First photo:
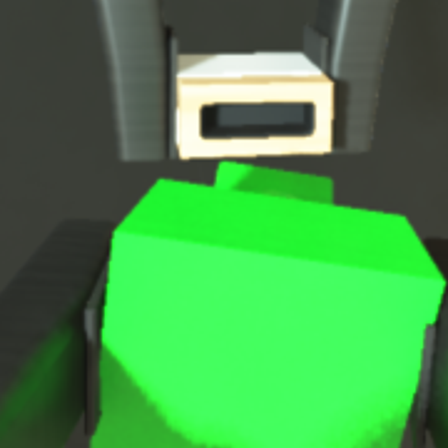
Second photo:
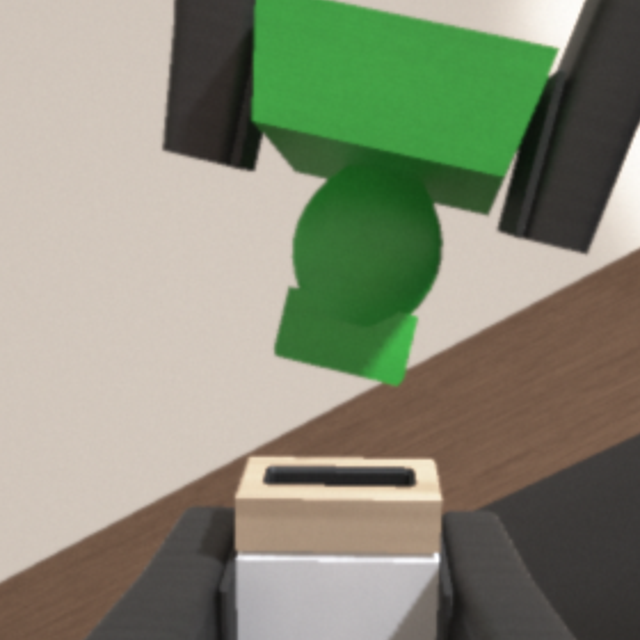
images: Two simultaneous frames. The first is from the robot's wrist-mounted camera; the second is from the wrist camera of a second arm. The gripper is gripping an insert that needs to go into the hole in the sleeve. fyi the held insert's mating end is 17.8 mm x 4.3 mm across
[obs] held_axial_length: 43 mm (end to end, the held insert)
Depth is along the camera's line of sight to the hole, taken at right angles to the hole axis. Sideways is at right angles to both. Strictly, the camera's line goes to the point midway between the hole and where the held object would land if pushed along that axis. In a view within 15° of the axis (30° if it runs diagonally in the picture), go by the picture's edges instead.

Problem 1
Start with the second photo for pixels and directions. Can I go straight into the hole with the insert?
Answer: Not yet. Swing the insert's back end 13° left and 14° toward the camera, pivoting on its tip. Twist it 7° counterclockwise, as seen from its back end. Move the insert 7 mm toward the camera. Then push it straight in.
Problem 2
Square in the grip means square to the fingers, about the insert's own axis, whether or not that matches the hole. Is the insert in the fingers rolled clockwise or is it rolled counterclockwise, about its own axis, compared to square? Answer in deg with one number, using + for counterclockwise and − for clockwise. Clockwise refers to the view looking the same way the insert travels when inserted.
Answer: -7
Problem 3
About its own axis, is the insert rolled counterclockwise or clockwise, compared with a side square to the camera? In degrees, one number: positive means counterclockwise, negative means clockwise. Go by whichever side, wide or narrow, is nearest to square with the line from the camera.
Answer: -6
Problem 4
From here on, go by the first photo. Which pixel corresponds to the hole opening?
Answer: (258, 120)
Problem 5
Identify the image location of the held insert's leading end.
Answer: (274, 180)
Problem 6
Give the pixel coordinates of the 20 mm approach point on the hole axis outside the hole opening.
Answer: (279, 155)
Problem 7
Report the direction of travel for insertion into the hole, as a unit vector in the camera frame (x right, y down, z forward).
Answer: [-0.21, -0.14, 0.97]
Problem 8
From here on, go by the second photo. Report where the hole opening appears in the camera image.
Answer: (340, 475)
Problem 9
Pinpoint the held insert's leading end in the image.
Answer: (337, 370)
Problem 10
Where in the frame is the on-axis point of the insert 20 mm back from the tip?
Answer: (372, 227)
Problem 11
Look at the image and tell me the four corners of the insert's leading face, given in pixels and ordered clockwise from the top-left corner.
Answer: (275, 356), (280, 355), (399, 384), (397, 386)
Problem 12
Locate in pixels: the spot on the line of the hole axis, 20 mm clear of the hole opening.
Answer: (342, 329)
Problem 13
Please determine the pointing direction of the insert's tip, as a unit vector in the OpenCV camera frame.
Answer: [-0.23, 0.97, -0.01]
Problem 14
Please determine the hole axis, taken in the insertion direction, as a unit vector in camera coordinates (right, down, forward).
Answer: [-0.02, 0.97, 0.24]
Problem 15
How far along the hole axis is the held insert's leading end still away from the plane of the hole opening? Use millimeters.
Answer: 12 mm
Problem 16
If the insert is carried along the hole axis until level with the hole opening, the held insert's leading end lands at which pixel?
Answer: (336, 456)
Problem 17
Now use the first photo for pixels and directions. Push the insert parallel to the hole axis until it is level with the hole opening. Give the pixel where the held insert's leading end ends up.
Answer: (261, 157)
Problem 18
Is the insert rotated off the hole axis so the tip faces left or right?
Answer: Right
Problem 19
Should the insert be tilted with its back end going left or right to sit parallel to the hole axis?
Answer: Right
